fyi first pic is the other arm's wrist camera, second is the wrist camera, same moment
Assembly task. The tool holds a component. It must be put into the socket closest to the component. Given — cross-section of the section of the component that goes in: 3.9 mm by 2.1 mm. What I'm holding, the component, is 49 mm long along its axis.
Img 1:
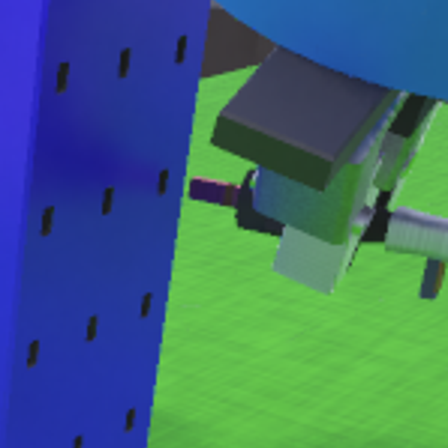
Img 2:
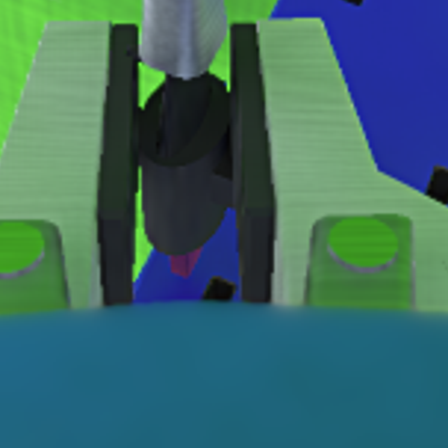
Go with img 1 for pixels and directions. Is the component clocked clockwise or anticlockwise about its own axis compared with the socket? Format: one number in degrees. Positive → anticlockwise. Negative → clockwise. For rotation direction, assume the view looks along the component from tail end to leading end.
0
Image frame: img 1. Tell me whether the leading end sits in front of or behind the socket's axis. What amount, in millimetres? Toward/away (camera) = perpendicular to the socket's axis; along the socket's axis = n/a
4.2 mm behind
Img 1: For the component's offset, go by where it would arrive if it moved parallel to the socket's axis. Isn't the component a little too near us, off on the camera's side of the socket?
No
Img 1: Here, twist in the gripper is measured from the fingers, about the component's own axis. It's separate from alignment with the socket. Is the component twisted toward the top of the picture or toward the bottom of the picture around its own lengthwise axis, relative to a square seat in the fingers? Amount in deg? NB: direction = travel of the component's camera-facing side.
24° up
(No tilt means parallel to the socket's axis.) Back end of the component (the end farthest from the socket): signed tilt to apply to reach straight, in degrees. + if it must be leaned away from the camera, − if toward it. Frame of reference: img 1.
-3°
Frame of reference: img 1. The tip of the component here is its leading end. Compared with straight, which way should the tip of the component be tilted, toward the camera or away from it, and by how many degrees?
Away from the camera, 3°
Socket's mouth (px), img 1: [162, 182]
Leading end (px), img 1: [191, 187]
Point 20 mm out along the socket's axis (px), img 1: [266, 204]
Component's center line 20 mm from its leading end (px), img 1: [298, 209]
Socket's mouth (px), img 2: [216, 298]
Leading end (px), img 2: [186, 260]
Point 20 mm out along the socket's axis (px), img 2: [229, 203]
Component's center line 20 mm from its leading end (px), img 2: [185, 152]
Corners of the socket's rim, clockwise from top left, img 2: [213, 275], [236, 285], [220, 321], [197, 311]
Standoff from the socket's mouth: 3.6 mm
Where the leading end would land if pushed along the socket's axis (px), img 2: [185, 275]
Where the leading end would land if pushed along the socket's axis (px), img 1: [173, 183]
